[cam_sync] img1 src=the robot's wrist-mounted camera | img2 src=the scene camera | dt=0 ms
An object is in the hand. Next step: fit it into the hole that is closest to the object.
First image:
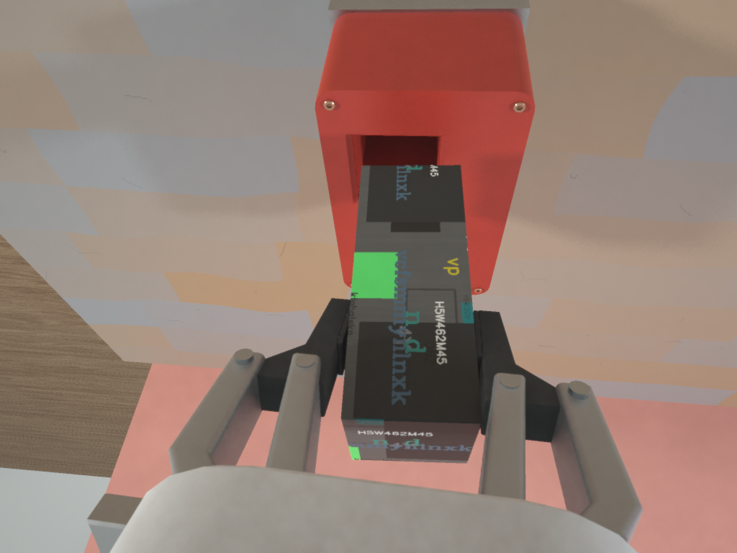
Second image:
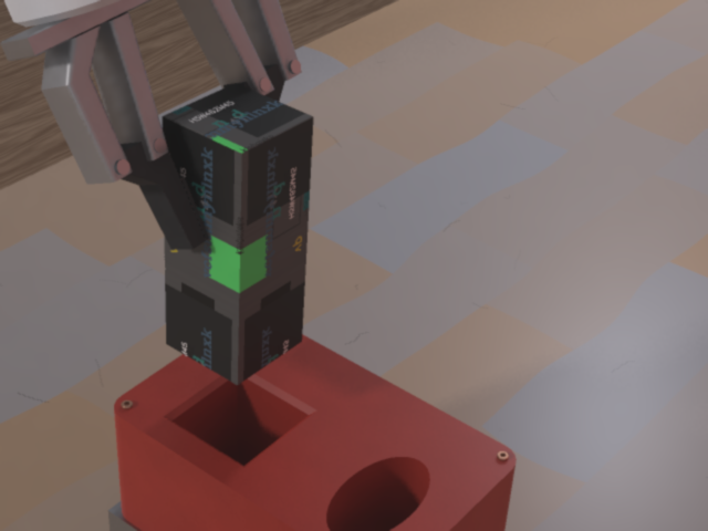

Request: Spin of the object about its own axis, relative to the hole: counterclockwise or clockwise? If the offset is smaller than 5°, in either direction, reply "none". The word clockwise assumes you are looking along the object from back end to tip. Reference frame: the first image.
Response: none
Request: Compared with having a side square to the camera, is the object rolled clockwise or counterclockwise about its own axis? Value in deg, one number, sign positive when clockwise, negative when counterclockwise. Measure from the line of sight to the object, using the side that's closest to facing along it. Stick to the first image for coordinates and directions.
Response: 1
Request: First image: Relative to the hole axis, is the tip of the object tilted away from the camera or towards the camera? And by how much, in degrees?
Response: 1° away
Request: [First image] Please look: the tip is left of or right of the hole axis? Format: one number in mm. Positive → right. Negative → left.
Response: 5.9
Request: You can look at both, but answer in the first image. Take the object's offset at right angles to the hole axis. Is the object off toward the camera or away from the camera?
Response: toward the camera
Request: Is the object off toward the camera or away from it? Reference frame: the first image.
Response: toward
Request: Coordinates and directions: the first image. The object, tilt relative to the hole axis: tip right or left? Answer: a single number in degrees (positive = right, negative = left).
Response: -2
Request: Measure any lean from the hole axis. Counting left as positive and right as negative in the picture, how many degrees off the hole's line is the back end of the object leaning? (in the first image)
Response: -2°
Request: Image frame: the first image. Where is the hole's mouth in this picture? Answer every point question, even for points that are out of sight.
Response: (396, 172)
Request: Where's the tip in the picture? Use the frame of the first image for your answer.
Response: (410, 199)
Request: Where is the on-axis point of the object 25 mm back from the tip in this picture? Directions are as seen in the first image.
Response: (410, 254)
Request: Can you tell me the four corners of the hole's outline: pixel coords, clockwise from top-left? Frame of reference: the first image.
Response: (351, 138), (441, 140), (436, 203), (357, 200)
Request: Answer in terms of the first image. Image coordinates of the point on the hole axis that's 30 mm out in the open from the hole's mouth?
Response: (391, 230)
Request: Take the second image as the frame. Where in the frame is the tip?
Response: (234, 343)
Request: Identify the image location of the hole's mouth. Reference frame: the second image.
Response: (240, 413)
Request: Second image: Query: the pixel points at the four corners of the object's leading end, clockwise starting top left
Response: (166, 344), (231, 304), (302, 342), (237, 386)
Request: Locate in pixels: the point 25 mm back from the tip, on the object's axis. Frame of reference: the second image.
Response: (235, 282)
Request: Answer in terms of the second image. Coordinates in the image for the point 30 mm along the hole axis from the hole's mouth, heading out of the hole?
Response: (240, 346)
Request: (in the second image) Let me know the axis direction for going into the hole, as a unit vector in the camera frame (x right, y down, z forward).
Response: [-0.05, 0.81, 0.58]
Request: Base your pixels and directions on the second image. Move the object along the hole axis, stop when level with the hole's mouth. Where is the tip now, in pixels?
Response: (234, 393)
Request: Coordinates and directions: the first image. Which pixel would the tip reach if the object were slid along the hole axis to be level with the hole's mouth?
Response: (412, 156)
